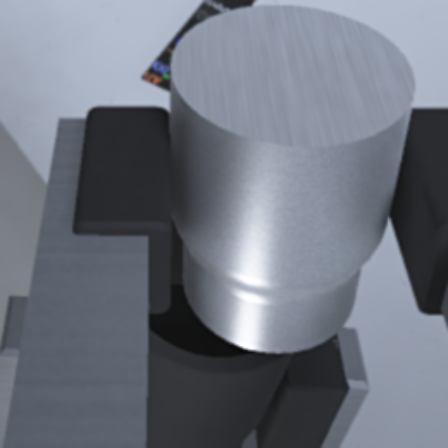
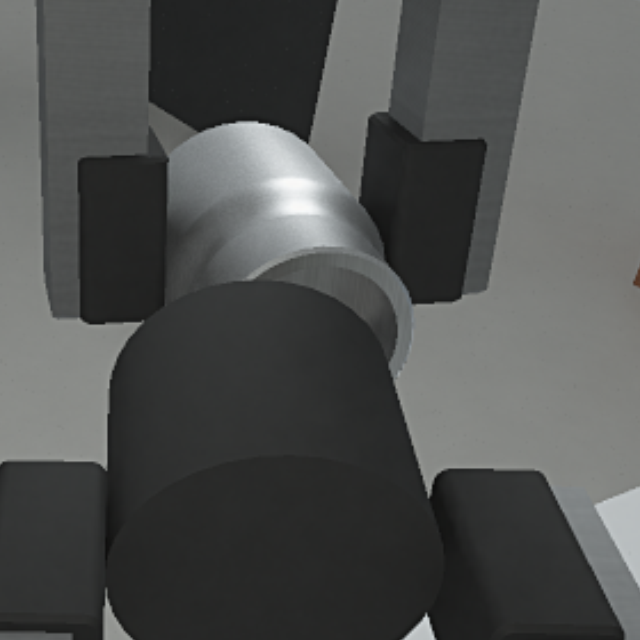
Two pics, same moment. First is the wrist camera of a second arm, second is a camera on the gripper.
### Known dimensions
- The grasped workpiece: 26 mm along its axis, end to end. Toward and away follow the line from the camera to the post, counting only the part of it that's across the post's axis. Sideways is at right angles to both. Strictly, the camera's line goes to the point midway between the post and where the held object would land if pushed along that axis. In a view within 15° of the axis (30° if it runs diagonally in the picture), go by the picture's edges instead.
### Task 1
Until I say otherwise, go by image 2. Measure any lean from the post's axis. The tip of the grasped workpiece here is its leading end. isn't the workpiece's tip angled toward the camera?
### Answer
yes
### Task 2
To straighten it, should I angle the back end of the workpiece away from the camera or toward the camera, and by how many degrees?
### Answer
Toward the camera, 3 degrees
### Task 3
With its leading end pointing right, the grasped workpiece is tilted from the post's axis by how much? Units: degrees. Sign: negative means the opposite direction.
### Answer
11
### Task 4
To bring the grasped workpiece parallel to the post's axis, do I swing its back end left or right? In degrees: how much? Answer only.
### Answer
right, 11°
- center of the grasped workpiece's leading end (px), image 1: (209, 274)
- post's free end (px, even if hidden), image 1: (268, 281)
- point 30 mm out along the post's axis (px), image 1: (254, 414)
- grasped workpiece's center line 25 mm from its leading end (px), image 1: (179, 363)
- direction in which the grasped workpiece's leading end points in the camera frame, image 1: [0.15, -0.75, -0.65]
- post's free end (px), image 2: (312, 345)
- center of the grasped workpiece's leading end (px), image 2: (247, 395)
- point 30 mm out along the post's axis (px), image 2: (417, 519)
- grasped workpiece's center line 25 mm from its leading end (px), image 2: (271, 574)
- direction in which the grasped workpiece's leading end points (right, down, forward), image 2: [0.03, -0.61, 0.79]
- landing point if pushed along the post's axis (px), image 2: (241, 380)
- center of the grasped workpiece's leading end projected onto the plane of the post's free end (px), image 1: (210, 259)
